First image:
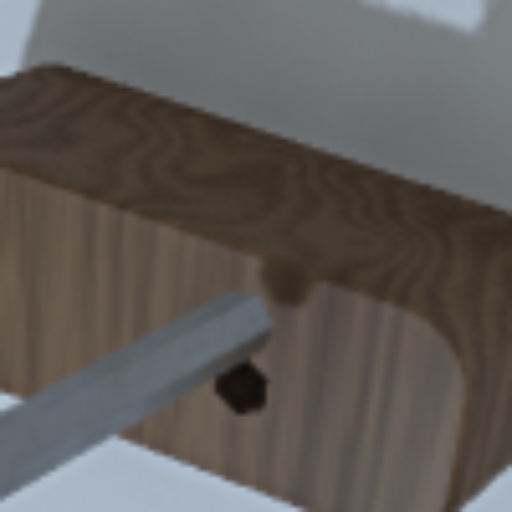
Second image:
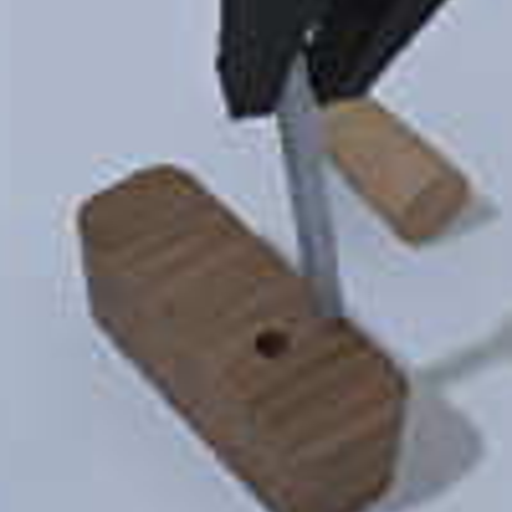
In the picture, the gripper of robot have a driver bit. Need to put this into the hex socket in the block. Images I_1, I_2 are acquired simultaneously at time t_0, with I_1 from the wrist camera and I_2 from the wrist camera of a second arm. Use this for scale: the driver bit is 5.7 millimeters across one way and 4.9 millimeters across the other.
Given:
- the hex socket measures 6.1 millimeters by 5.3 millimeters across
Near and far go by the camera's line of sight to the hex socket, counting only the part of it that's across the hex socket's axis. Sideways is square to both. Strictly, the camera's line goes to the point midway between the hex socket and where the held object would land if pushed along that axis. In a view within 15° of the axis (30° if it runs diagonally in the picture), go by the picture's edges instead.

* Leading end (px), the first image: (251, 318)
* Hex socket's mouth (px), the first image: (240, 385)
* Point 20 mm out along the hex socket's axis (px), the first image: (99, 476)
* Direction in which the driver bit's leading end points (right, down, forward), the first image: [0.50, -0.33, 0.80]
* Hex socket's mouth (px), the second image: (271, 344)
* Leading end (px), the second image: (327, 311)
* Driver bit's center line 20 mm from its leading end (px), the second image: (312, 218)
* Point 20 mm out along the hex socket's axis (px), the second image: (273, 257)
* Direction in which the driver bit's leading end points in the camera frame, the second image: [0.14, 0.64, 0.76]
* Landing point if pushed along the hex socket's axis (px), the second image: (325, 326)
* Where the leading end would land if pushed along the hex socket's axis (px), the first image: (275, 303)
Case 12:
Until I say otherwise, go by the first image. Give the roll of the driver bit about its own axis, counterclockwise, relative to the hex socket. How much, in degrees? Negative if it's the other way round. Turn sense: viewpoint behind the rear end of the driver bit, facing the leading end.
-18
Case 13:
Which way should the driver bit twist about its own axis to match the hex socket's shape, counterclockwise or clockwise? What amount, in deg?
Counterclockwise, 18°
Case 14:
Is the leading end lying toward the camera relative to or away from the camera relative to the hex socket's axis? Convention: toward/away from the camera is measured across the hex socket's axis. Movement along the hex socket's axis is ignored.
Toward
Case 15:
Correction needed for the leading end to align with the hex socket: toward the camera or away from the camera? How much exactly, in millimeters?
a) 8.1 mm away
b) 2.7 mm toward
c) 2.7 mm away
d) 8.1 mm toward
a
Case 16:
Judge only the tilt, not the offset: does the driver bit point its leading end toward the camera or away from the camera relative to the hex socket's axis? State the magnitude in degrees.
Toward, 9°
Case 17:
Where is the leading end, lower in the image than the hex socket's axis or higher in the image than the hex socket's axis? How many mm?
Higher, 4.4 mm
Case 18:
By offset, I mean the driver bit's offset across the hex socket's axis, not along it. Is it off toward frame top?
Yes
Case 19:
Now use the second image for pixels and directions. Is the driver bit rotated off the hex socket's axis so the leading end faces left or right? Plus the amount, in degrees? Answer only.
Right, 9°
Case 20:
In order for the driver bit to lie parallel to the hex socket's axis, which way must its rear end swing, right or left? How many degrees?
Right, 9°
